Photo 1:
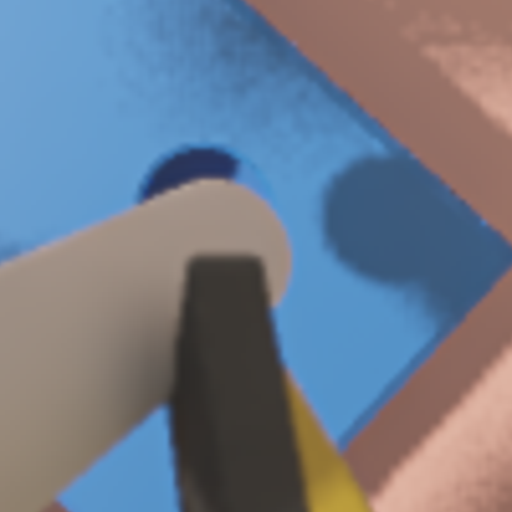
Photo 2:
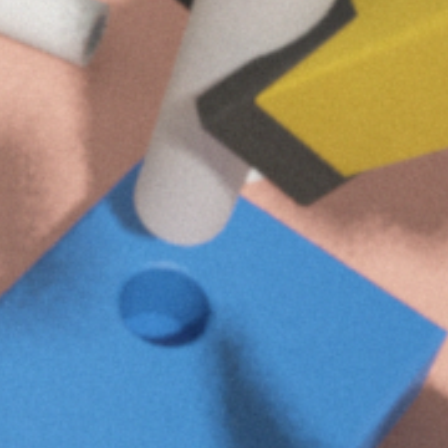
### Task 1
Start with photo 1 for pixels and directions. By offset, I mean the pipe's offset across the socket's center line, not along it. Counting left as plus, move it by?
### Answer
1.9 mm
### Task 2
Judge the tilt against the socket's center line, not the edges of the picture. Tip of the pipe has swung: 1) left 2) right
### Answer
2
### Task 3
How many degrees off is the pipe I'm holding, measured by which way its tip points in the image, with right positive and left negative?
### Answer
13°
